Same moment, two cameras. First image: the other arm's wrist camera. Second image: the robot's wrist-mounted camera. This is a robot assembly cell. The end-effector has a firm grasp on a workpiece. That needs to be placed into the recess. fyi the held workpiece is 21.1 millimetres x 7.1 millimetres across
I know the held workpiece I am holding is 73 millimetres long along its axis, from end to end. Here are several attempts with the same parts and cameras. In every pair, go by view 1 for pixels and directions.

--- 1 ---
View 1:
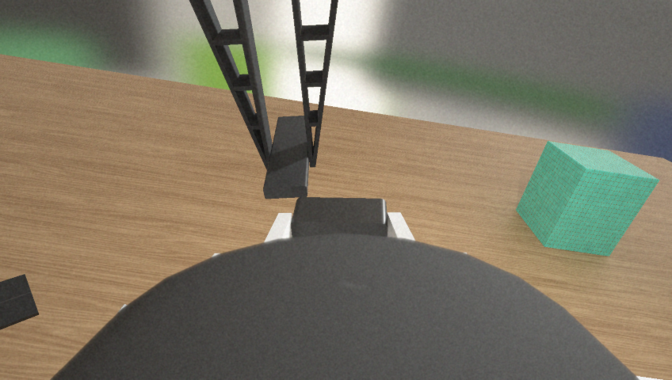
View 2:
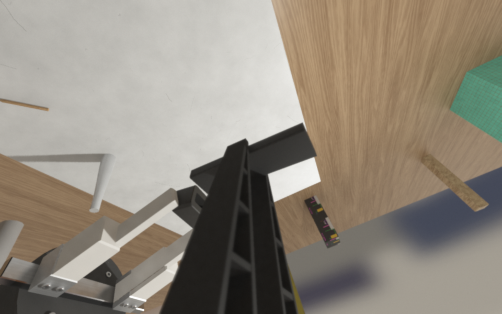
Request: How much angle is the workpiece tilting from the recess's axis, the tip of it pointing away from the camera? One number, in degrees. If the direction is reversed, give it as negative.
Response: -1.3
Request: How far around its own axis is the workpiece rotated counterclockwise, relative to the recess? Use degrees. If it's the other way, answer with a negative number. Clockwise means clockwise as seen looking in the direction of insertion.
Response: 0.0
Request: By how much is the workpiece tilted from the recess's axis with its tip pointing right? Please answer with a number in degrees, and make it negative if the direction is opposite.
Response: 5.8
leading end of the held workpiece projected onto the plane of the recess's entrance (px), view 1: [280, 208]
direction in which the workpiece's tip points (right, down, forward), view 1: [0.03, 0.63, -0.78]

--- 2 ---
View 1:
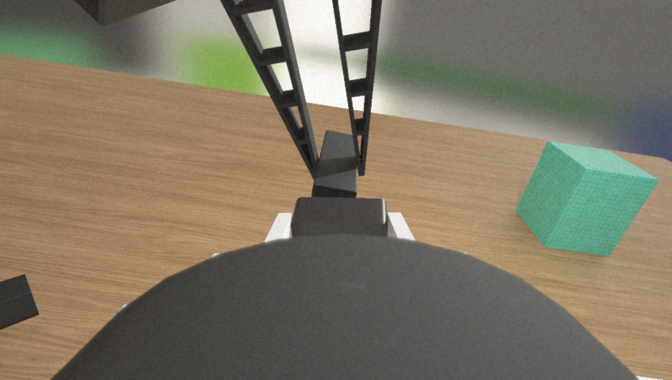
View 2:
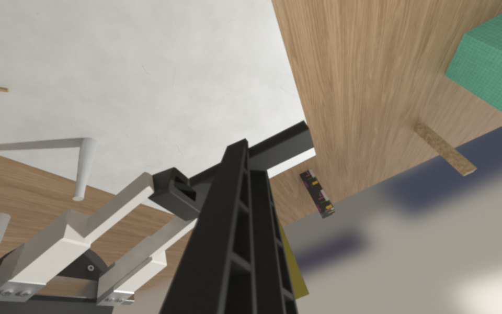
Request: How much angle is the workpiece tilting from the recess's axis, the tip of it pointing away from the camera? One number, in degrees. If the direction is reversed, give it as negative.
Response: -9.2
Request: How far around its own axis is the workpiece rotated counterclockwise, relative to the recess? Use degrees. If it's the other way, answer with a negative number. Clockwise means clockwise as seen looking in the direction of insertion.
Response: 11.1
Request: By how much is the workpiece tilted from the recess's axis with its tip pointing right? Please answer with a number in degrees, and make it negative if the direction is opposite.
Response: 0.0
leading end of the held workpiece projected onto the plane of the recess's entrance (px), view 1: [332, 208]
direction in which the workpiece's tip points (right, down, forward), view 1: [-0.06, 0.50, -0.87]

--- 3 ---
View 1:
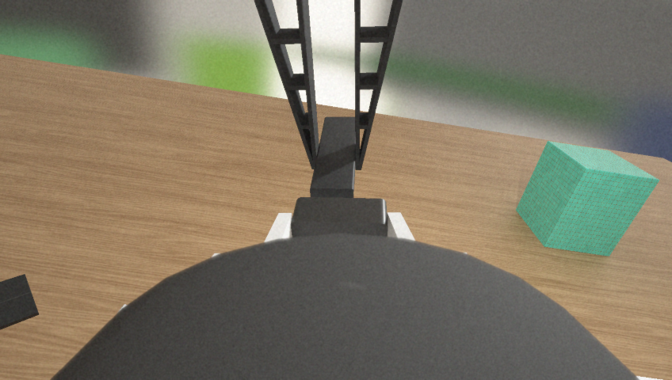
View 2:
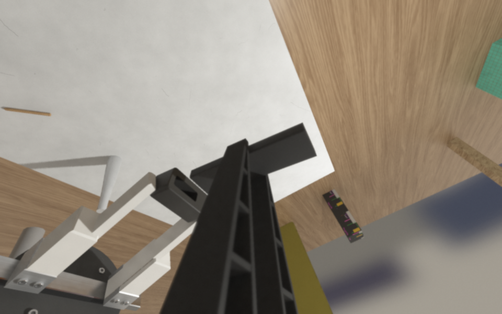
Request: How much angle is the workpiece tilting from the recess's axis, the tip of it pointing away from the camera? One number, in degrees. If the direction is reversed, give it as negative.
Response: 0.0
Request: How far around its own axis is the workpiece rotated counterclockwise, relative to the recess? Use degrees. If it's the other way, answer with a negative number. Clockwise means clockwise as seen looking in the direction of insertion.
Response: 0.0
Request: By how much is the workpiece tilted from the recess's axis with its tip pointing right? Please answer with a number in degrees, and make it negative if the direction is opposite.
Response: 0.0
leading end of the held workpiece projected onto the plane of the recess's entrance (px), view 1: [329, 211]
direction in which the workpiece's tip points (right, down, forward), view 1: [-0.07, 0.63, -0.77]

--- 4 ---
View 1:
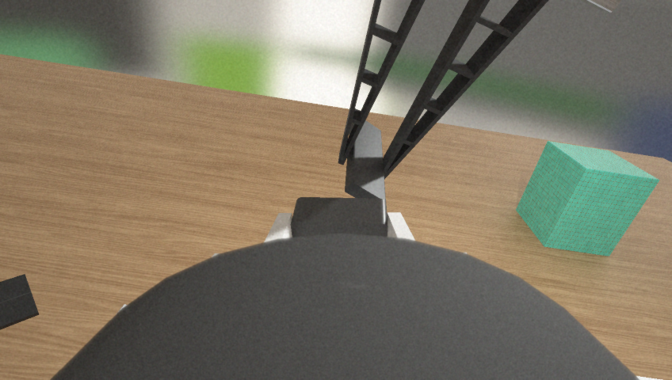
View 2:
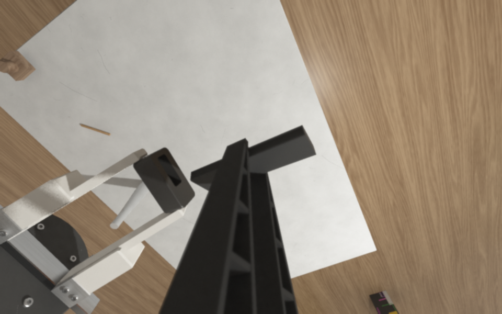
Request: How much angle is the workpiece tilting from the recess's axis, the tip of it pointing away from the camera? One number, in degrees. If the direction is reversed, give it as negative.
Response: -1.0
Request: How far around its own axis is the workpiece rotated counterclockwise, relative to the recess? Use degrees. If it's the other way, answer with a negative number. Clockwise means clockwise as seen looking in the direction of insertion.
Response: 36.1
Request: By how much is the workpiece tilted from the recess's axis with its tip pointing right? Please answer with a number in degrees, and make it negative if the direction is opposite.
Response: 0.3
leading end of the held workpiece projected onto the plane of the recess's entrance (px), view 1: [365, 216]
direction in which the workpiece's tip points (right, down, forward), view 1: [-0.07, 0.62, -0.79]

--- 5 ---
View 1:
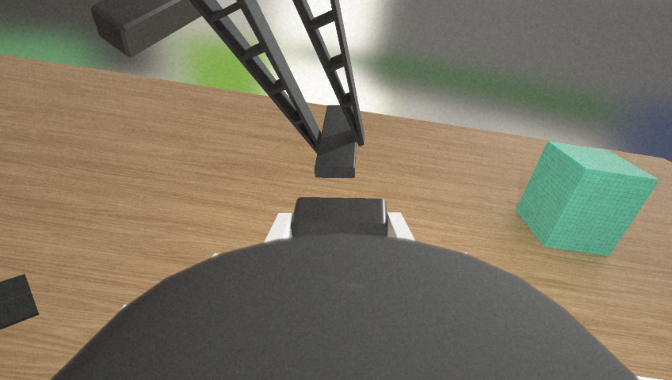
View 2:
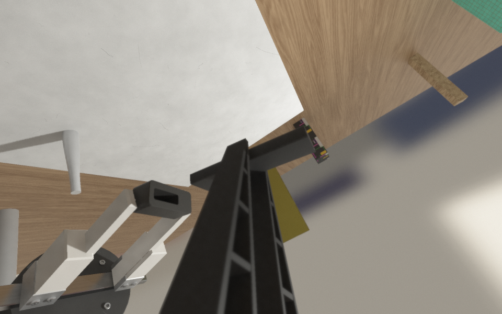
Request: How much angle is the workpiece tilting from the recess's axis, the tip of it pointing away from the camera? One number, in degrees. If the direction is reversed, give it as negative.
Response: -0.1
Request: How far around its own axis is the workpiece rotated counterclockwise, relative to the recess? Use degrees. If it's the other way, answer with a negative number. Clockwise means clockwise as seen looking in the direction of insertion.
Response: 0.0
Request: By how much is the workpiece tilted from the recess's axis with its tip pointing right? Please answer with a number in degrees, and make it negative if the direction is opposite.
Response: 0.1
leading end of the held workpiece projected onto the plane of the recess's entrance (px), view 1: [329, 210]
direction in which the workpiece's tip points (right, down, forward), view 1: [-0.07, 0.63, -0.78]

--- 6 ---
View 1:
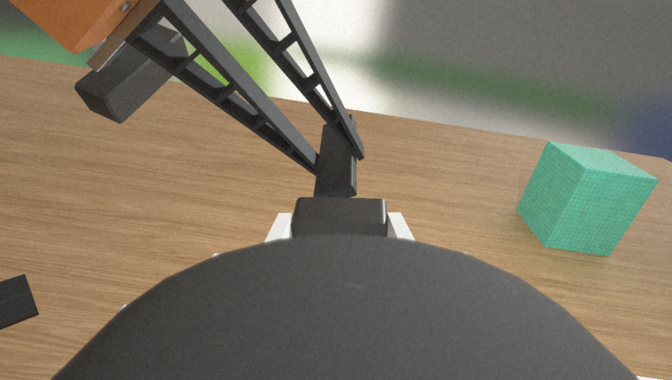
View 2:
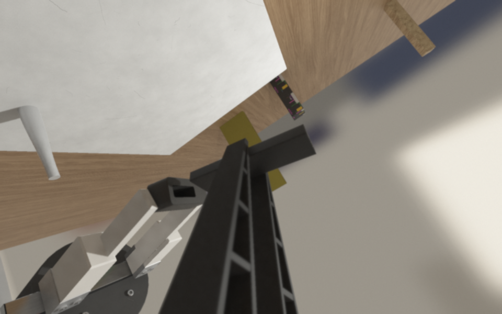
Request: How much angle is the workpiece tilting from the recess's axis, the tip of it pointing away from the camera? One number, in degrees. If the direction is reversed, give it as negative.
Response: -0.3
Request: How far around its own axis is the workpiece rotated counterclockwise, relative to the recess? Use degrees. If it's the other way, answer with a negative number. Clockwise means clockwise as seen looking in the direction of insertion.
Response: -22.4
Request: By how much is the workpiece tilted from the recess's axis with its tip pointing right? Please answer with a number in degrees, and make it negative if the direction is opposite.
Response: 2.0
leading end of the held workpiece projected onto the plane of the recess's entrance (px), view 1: [332, 213]
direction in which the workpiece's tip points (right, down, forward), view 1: [-0.04, 0.63, -0.78]
